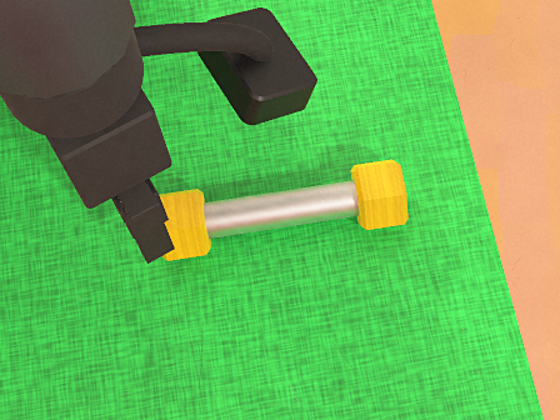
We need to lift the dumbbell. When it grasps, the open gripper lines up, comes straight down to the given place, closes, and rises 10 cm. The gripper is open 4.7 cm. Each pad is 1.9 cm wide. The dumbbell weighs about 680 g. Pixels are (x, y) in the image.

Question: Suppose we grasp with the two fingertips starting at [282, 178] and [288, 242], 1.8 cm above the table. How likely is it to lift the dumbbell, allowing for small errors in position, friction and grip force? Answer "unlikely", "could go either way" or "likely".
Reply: likely
